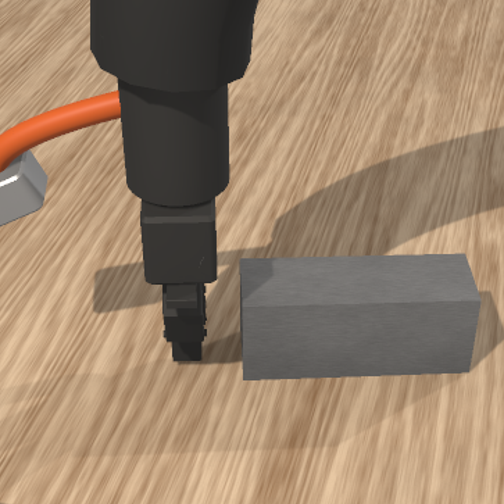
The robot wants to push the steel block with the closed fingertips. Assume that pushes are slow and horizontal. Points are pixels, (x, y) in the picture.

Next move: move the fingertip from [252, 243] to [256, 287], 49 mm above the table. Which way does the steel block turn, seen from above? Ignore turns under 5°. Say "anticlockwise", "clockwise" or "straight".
anticlockwise
